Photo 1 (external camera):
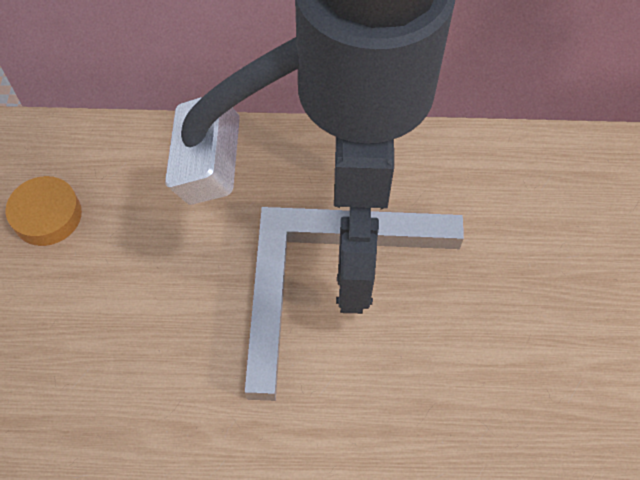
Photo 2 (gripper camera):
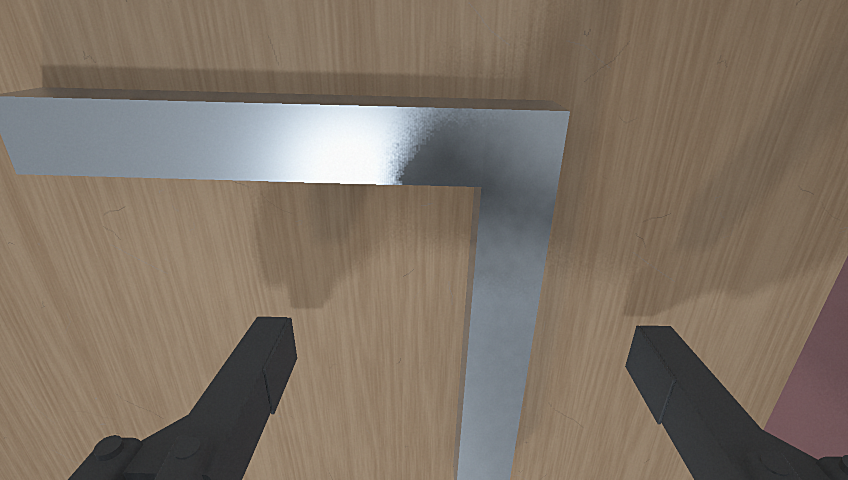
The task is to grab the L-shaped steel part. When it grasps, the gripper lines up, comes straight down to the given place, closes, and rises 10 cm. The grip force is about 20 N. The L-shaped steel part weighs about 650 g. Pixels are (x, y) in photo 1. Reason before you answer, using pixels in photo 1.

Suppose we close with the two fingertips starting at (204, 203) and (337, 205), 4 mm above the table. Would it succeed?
Way in: clear.
Between the pads: nothing. They close 2 mm to the side of it.
Answer: No.
